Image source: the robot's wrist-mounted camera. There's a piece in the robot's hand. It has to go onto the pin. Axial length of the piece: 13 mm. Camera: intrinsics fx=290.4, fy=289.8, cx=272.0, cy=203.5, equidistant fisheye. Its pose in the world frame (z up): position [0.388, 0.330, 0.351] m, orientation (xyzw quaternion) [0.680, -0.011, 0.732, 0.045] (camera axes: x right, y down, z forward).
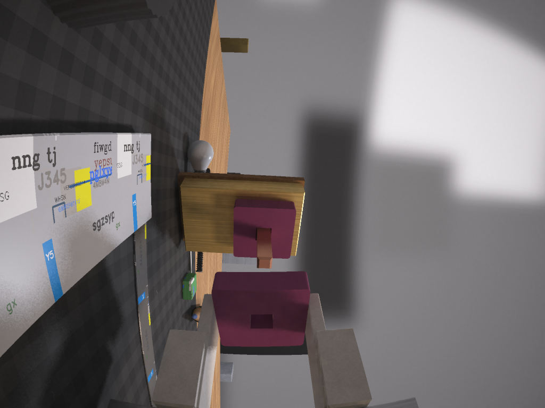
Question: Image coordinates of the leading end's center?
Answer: [261, 303]

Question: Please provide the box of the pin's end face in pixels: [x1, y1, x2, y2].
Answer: [258, 259, 270, 268]

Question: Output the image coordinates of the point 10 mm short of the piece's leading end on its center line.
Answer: [261, 317]

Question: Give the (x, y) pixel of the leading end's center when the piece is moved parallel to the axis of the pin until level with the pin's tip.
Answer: [260, 257]

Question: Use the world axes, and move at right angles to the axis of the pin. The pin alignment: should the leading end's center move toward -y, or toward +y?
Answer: -y

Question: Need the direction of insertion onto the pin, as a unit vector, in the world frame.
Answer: [0.92, 0.39, 0.00]

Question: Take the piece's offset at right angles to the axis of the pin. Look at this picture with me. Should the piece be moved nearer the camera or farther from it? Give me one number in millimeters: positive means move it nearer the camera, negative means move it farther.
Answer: -5.9 mm

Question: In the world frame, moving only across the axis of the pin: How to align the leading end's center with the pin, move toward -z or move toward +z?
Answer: +z

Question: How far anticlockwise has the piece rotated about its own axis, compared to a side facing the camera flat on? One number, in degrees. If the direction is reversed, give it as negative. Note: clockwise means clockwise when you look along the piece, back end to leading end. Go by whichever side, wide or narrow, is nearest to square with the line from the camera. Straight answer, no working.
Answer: +1

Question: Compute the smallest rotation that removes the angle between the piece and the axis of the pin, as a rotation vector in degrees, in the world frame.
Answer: [0, 1, 0]

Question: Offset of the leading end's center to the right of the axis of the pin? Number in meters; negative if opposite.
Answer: -0.0024

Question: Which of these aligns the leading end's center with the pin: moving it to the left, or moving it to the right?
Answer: Right

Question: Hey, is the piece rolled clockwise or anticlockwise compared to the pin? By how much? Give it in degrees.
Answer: Anticlockwise, 4°

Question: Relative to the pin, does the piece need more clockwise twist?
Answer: Yes.
